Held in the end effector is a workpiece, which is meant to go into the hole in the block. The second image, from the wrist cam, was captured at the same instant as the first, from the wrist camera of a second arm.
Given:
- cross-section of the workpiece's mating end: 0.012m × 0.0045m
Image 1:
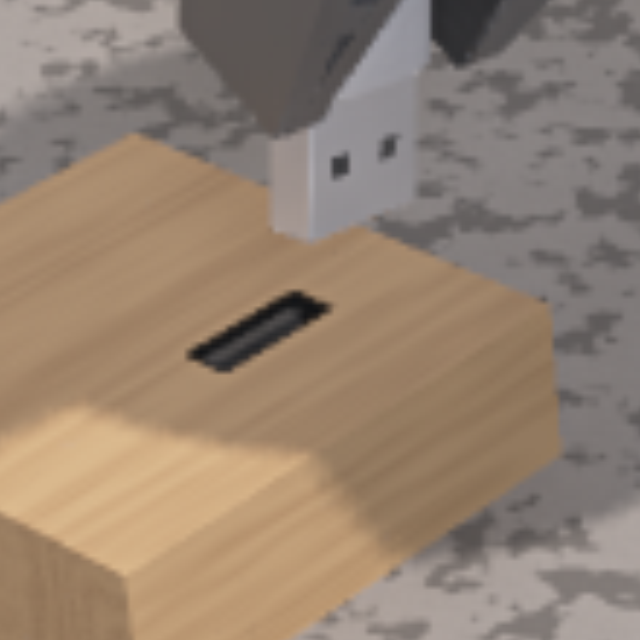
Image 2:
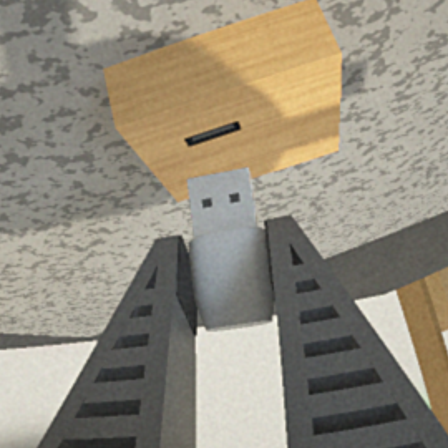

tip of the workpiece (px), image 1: [343, 215]
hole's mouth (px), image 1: [259, 331]
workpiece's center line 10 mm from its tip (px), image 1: [344, 97]
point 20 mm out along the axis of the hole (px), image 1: [236, 115]
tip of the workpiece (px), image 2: [218, 176]
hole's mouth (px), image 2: [213, 134]
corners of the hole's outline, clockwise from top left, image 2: [183, 138], [238, 120], [242, 130], [188, 147]
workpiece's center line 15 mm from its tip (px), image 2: [229, 251]
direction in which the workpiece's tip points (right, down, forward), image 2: [-0.10, -0.92, 0.38]
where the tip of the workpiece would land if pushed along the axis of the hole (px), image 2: [200, 113]
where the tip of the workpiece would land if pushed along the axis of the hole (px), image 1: [358, 370]
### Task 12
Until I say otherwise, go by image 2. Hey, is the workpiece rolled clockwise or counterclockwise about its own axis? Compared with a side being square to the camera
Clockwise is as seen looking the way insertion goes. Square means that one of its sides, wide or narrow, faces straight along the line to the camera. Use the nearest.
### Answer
counterclockwise
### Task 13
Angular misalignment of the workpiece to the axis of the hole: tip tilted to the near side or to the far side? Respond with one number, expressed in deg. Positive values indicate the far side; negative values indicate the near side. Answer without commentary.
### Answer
0
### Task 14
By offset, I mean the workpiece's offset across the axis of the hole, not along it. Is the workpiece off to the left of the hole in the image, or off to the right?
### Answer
It's off to the left.
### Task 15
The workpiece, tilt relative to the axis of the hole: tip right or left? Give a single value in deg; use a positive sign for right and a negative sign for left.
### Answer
+8
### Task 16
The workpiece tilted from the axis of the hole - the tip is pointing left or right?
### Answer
right
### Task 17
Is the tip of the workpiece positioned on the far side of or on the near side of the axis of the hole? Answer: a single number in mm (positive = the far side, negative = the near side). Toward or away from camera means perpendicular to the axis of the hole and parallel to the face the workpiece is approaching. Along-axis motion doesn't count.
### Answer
-11
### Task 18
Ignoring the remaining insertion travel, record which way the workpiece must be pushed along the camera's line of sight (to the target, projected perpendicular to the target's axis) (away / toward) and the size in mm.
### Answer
Away, 11 mm
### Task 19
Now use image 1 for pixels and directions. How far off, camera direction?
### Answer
8 mm too close to the camera.
